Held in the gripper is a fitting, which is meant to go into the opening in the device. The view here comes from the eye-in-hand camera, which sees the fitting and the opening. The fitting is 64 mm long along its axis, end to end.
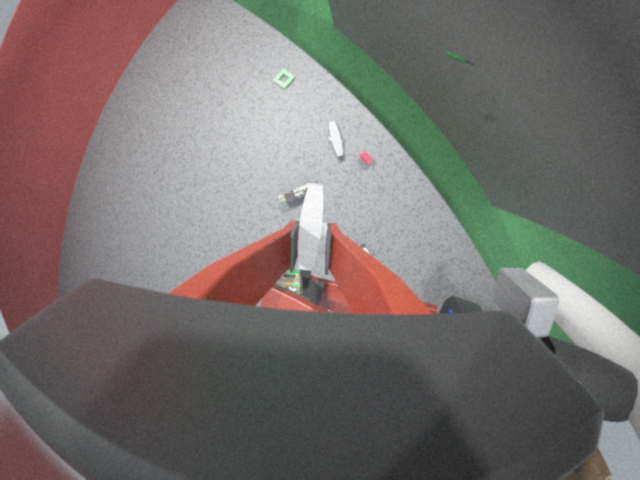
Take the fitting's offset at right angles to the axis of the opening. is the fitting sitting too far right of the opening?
yes

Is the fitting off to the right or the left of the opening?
It's off to the right.

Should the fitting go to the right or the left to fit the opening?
It should go to the left.

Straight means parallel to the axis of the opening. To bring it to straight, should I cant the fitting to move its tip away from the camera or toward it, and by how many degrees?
Tip toward the camera, 9°

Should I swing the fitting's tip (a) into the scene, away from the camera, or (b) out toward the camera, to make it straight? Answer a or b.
b

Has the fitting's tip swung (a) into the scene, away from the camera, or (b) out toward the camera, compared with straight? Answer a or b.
a

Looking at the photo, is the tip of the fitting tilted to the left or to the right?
To the left.
